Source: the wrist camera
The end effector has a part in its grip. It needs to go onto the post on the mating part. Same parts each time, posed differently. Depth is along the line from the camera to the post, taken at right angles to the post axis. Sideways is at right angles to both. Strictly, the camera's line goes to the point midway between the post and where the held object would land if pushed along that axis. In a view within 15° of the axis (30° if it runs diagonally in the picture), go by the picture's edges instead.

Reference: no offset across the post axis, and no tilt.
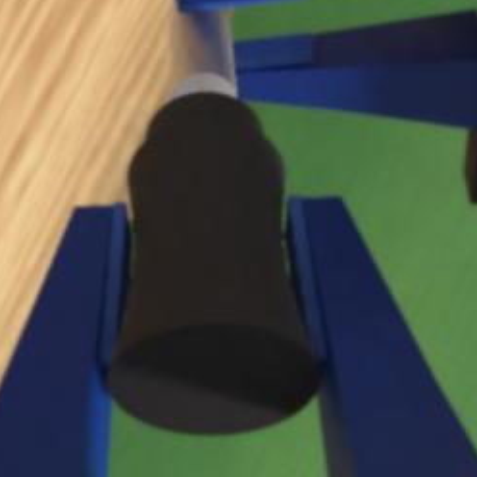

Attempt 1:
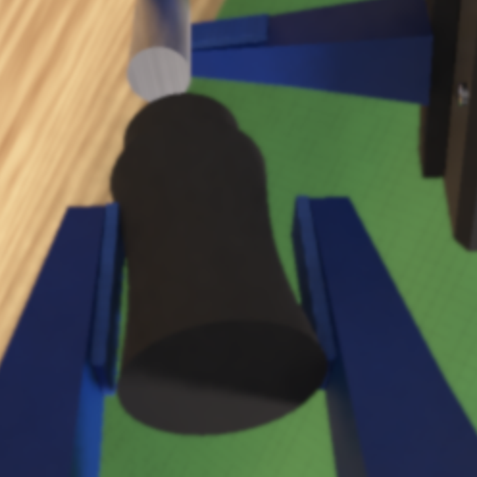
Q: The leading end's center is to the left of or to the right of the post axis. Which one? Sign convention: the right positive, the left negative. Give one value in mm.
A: 5.0
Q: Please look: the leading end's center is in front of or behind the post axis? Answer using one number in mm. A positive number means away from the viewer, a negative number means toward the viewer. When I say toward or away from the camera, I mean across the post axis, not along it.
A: -0.7
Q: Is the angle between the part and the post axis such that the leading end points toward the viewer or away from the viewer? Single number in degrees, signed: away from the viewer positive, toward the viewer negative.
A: 1
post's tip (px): (158, 75)
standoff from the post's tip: 23.7 mm

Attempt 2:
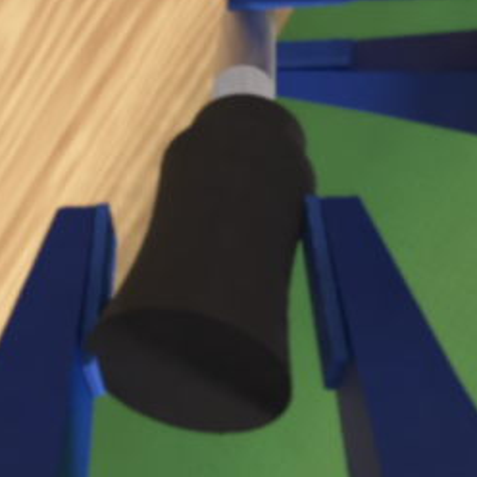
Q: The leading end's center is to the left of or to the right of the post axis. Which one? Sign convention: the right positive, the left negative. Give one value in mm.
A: 1.3
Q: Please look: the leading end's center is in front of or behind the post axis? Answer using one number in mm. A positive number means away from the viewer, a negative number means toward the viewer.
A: -3.9
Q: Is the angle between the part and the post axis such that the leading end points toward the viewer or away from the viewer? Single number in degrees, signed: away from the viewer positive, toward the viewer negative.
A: 1
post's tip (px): (243, 93)
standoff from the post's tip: 23.0 mm

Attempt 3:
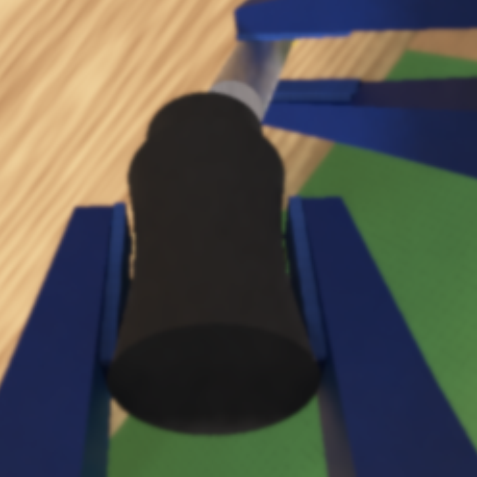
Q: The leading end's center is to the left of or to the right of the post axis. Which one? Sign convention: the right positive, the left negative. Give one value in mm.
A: -2.1
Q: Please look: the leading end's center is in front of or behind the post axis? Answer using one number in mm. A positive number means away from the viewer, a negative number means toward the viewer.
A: -4.2
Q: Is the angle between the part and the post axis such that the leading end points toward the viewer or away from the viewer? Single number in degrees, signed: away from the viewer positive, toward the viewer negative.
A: -3
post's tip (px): (232, 110)
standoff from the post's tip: 23.9 mm

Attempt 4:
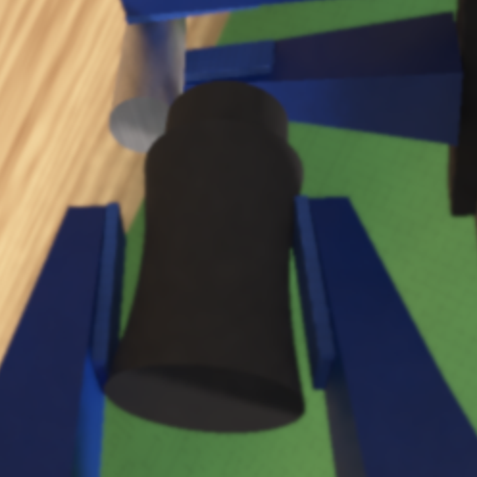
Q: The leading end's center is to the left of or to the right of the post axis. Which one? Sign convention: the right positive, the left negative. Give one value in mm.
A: 15.3
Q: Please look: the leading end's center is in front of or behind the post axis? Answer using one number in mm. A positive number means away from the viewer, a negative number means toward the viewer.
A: -3.8
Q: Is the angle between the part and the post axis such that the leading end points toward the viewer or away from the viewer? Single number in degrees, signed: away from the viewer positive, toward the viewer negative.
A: -7
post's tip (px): (144, 126)
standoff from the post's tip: 2.9 mm
